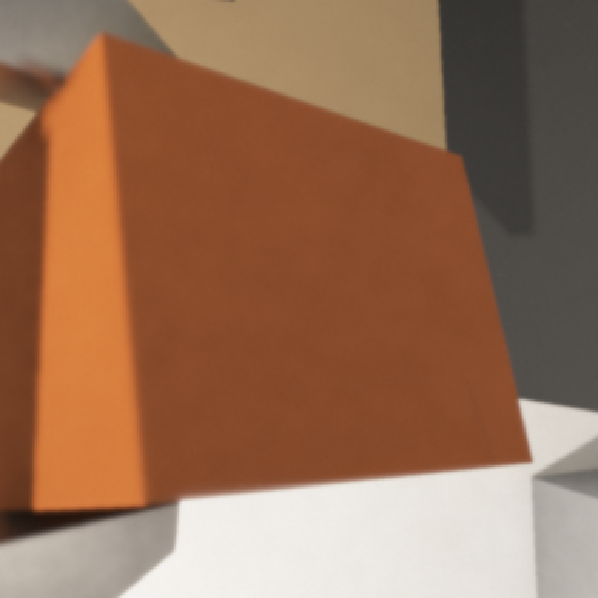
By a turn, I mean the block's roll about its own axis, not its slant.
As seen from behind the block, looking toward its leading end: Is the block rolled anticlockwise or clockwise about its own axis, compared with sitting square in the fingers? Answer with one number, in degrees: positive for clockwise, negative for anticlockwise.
-17.4
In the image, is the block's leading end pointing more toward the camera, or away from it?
Away
